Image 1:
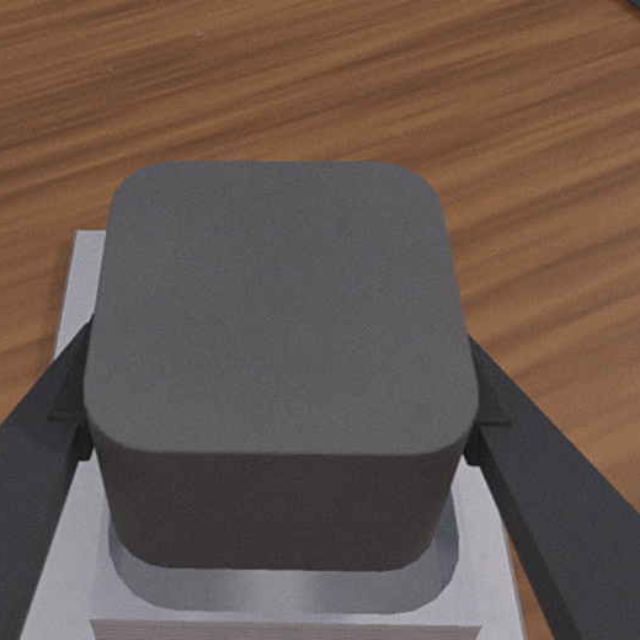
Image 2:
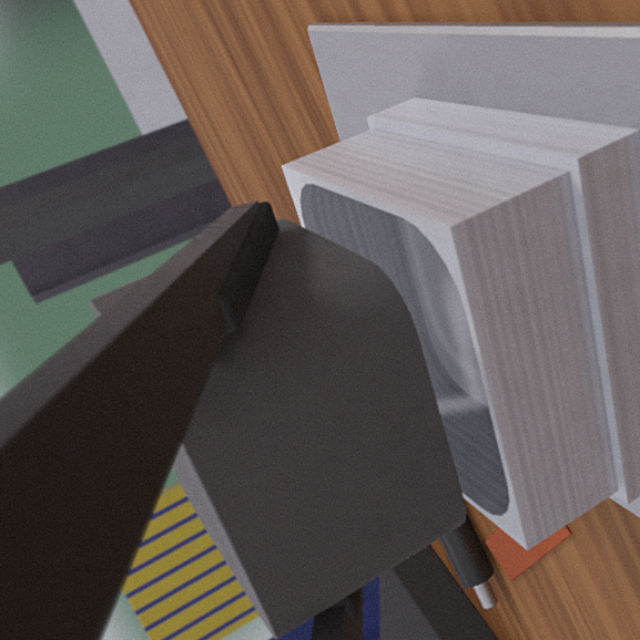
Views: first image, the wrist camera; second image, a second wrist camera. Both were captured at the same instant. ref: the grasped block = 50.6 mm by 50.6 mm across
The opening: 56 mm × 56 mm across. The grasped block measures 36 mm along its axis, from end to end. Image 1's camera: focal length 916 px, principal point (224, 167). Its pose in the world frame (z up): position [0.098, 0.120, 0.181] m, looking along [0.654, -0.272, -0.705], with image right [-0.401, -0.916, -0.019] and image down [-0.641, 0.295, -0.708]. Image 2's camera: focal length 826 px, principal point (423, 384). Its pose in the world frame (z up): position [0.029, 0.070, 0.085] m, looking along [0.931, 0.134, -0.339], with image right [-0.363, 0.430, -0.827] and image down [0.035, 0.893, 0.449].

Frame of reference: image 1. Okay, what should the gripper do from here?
It's lined up and straight, so guide it straight in.
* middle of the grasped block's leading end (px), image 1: (272, 417)
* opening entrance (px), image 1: (280, 441)
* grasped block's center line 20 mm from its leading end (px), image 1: (274, 349)
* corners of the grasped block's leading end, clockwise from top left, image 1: (135, 295), (405, 297), (446, 573), (104, 567)
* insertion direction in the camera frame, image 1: [0.02, 0.71, 0.71]
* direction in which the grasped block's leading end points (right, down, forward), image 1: [0.02, 0.71, 0.70]
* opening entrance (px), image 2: (397, 347)
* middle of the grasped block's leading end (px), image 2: (367, 368)
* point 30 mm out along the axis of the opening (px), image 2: (244, 426)
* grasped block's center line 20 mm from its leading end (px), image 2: (266, 420)
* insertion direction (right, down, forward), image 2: [0.83, -0.45, 0.34]
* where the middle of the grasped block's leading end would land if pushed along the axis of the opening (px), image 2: (396, 352)
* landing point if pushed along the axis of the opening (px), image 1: (271, 436)
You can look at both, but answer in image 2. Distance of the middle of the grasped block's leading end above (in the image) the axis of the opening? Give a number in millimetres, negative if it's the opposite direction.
-1
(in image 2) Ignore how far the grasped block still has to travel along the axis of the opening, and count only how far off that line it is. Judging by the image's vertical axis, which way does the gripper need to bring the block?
Up
